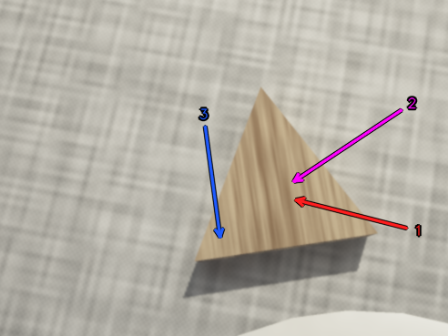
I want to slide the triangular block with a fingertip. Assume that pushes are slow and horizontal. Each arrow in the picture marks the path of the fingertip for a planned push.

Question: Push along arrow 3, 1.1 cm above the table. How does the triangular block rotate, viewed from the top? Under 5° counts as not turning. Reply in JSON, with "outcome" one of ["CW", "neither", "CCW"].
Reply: {"outcome": "CCW"}
